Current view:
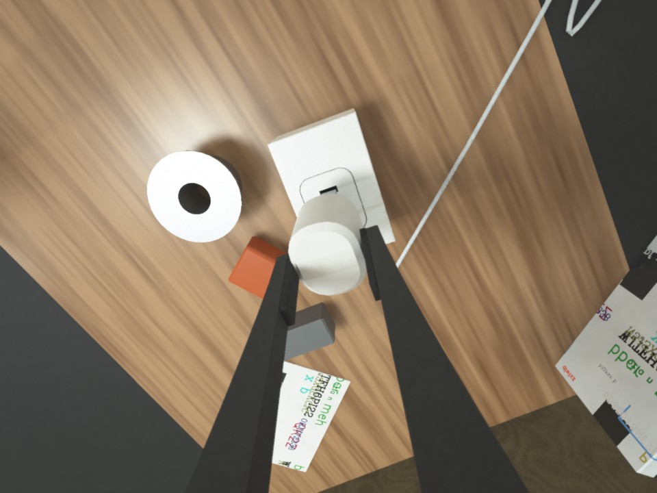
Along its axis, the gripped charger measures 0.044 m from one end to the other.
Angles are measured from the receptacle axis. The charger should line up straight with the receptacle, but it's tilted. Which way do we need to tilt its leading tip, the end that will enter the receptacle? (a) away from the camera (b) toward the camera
a
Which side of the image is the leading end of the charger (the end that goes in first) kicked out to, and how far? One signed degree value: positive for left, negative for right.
-1.7°
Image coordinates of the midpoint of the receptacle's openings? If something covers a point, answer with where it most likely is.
(333, 205)
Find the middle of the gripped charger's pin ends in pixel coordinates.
(334, 206)
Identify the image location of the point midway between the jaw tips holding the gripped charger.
(329, 247)
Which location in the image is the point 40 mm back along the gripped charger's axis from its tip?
(328, 257)
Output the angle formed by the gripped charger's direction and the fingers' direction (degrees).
4.3 degrees
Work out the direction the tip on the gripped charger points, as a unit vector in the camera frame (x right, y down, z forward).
[0.06, -0.50, 0.86]
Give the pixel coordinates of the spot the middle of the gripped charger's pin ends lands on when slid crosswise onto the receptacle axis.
(333, 206)
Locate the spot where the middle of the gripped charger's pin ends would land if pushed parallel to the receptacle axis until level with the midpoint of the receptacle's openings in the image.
(334, 205)
